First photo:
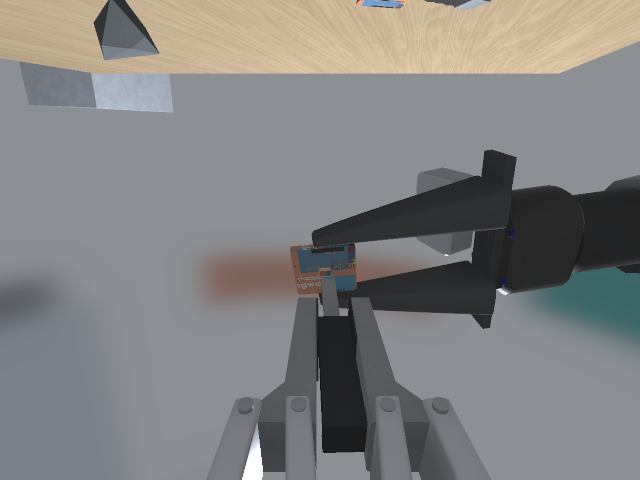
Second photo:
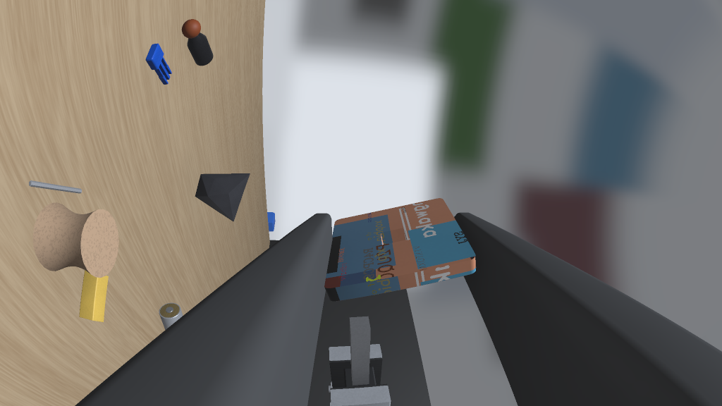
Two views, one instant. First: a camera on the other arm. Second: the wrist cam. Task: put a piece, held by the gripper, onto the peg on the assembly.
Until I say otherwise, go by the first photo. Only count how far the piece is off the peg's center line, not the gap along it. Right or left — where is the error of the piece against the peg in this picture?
Left

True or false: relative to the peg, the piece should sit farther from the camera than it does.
False

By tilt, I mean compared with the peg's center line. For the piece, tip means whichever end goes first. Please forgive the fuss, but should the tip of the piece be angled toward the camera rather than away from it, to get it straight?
Yes
